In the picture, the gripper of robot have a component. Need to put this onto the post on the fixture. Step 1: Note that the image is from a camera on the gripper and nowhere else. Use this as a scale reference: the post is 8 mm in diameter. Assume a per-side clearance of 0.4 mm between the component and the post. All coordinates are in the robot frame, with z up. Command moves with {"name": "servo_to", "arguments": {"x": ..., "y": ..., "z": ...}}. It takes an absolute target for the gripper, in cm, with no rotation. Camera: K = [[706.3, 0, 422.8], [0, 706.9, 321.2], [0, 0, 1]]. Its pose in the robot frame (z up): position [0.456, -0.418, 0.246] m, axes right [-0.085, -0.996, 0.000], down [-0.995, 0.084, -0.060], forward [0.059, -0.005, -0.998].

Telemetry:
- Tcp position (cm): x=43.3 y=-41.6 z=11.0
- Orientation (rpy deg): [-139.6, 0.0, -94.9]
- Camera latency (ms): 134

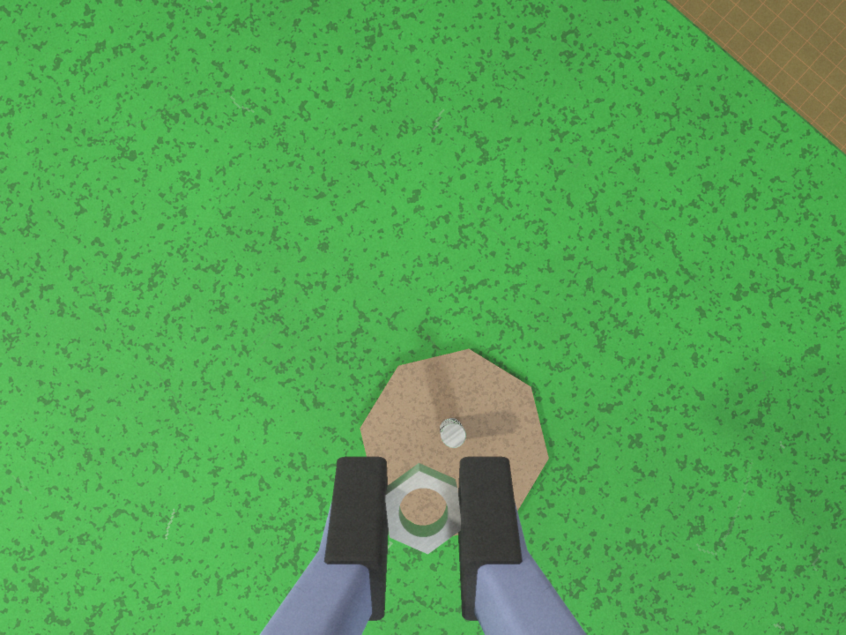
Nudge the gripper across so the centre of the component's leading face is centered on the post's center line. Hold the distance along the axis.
{"name": "servo_to", "arguments": {"x": 43.5, "y": -42.6, "z": 11.0}}
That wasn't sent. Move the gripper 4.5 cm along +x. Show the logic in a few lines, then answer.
Now at x=43.3 y=-41.6 z=11.0
Move by x=4.5 y=0.0 z=0.0
x: 43.3 + 4.5 = 47.8
y: -41.6 + 0.0 = -41.6
z: 11.0 + 0.0 = 11.0
Answer: {"name": "servo_to", "arguments": {"x": 47.8, "y": -41.6, "z": 11.0}}
